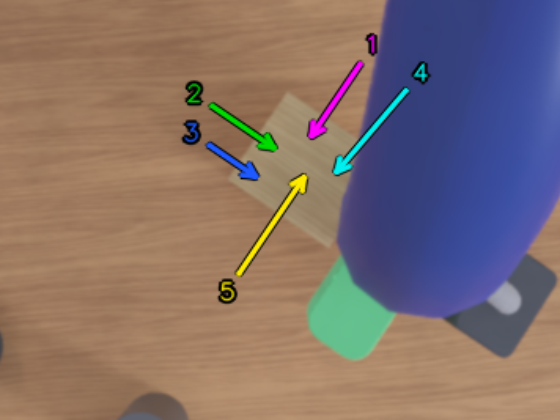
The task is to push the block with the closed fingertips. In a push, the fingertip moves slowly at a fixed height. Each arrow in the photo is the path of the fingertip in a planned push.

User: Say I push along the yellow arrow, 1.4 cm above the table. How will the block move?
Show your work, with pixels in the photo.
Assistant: The push goes from [238, 273] to [304, 177].
In the photo, it goes mostly up.
The center of mass is at [307, 170].
The push's line passes through the center of mass.
Pushing up, through the center of mass, slides it with almost no turn.
Answer: It slides along with almost no turn.
